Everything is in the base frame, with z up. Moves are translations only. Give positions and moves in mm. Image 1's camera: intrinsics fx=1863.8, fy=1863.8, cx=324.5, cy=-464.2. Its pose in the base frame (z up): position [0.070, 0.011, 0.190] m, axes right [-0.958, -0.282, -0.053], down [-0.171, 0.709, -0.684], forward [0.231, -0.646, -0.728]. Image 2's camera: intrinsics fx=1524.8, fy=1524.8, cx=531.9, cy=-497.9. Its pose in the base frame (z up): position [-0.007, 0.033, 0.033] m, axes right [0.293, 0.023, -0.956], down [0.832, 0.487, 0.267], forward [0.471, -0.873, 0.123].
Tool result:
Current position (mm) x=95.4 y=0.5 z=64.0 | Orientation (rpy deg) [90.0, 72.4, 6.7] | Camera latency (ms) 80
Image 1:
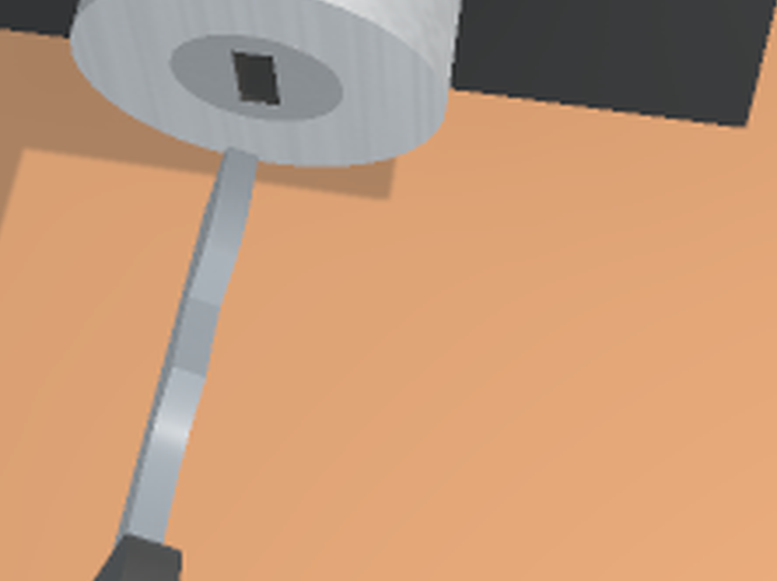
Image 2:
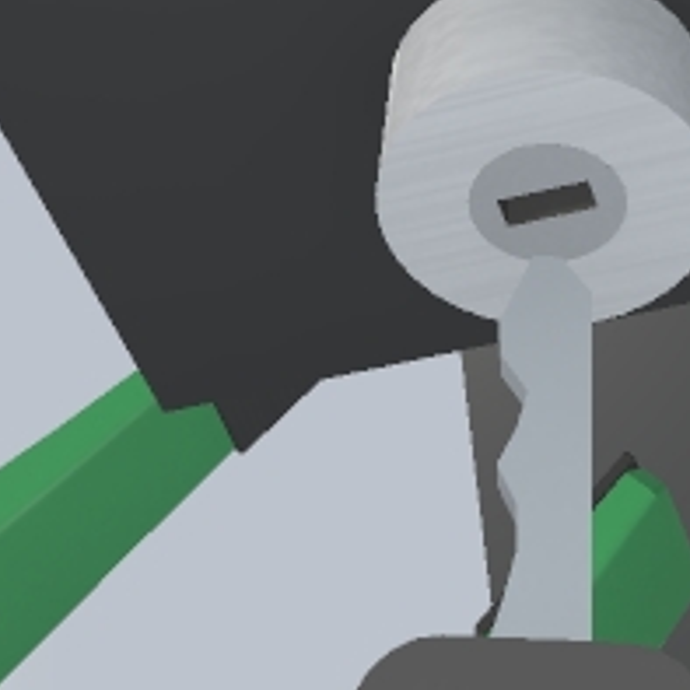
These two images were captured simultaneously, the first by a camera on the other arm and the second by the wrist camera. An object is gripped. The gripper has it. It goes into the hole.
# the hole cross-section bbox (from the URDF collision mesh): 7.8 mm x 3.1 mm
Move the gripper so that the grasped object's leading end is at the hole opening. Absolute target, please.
x=96.2 y=-5.5 z=64.0
